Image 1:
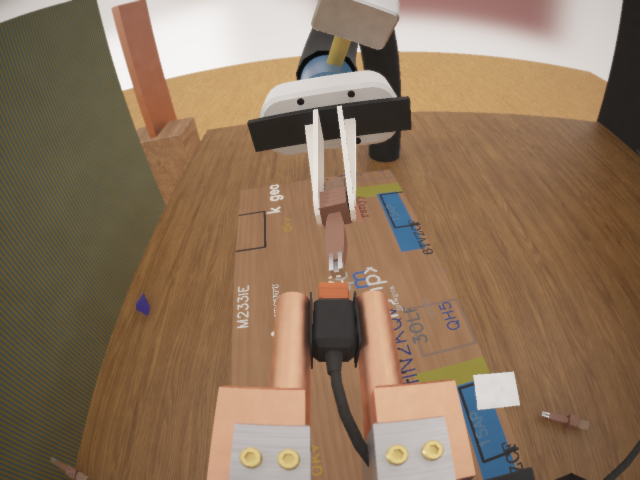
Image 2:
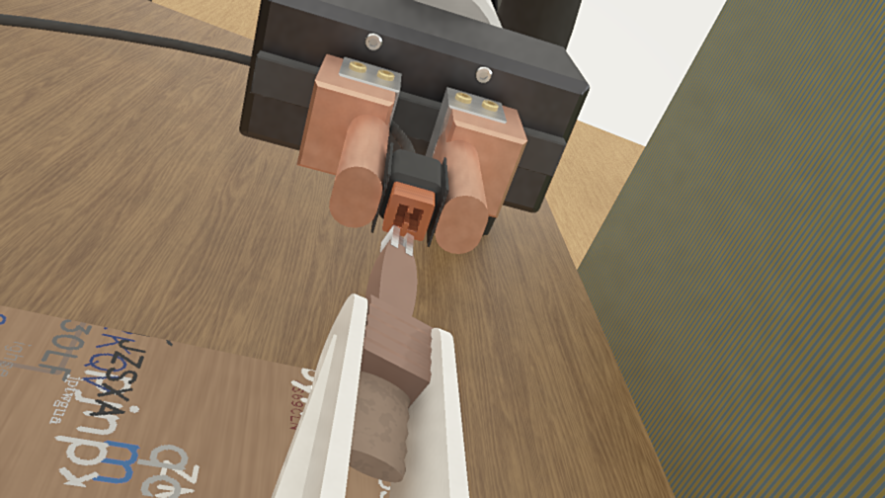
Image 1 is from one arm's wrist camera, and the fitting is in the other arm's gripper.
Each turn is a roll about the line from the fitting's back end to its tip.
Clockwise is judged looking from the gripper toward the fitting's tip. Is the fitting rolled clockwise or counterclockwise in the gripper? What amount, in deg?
6.6° clockwise
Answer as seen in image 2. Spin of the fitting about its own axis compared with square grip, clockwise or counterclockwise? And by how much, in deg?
6.6° clockwise
